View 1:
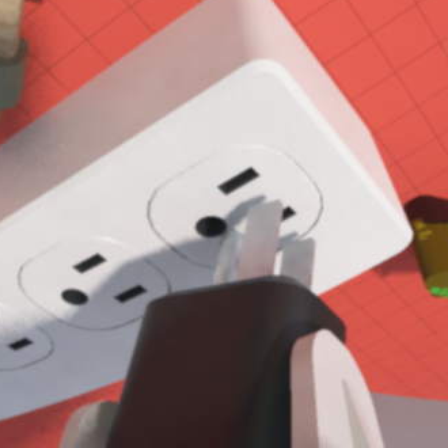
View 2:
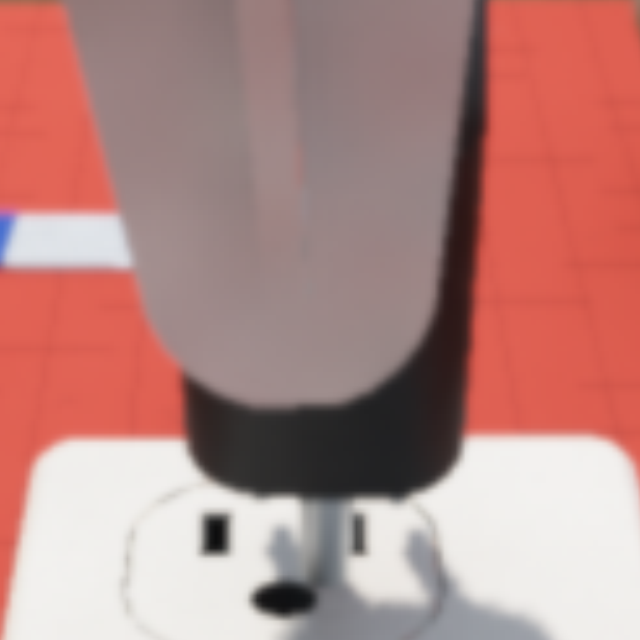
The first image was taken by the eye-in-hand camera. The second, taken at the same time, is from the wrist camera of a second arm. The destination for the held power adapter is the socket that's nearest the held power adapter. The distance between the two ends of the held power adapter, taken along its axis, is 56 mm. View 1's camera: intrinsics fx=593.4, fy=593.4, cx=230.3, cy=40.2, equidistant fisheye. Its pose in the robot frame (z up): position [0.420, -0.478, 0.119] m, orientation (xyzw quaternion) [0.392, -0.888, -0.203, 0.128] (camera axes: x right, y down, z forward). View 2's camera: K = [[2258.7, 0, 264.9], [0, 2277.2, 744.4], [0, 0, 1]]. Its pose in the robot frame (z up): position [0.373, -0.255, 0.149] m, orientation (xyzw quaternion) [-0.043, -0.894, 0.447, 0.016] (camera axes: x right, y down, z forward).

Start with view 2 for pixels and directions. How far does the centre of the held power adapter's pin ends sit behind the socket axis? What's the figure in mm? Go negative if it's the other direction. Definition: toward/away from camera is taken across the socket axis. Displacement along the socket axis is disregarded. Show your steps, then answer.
View 2: tip at [328, 523], socket at [283, 563]
View 1: tip at [260, 229], socket at [235, 213]
Let g be the gap along the axis, d the offset away from view 2's camera, and s the offset to the right in view 2
s ≈ 4.1 mm
In view 2 it looks 3.6 mm out along the axis: 0.84 g + 0.54 d - 0.01 s = 3.6
In view 1 it looks 4.3 mm across the axis (right is positive): 0.86 d + 0.51 s = 4.3
Solving: g = 2.7 mm, d = 2.6 mm
So: +2.6
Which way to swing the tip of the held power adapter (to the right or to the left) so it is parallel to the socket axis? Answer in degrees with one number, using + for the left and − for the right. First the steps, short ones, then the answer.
Tip at [328, 523]
10 mm back along its center line: [328, 446]
If it were straight, that would be at [329, 427]
The difference has a component of 0.8 px to the left
At about 11.21 px/mm, that's 0.8 / 11.21 = 0.1 mm
Its rear end leans asin(0.1 / 10) = 1° that way, so its tip points to the right
So: +1
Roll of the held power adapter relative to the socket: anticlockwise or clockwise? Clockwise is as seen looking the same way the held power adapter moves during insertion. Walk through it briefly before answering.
Across its tip, its midline runs from [251, 521] to [405, 526]
Matched to the socket, that would run from [251, 524] to [405, 523]
So it's rolled about 3° clockwise
So: clockwise
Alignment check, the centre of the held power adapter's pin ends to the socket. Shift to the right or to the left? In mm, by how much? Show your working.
Tip at [328, 523], socket at [283, 563]
Gap along the axis ≈ 2.7 mm
Pushed straight in, it lands at [328, 549]
Its miss has a component of 44.8 px to the right
Scale that way ≈ 10.8 px/mm
Offset = 44.8 / 10.8 = 4.1 mm
So: 4.1 mm left
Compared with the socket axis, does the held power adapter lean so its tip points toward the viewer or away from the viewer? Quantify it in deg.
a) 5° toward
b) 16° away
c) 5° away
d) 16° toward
b
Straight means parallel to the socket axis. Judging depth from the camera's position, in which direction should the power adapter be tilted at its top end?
Away from the camera's position
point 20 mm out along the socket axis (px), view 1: [244, 295]
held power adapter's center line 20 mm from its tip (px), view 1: [244, 321]
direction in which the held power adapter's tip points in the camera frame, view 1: [0.16, -0.59, 0.79]
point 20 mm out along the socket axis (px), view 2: [282, 367]
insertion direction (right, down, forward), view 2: [0.01, 0.80, 0.60]
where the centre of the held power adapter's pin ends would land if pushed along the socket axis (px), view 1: [258, 219]
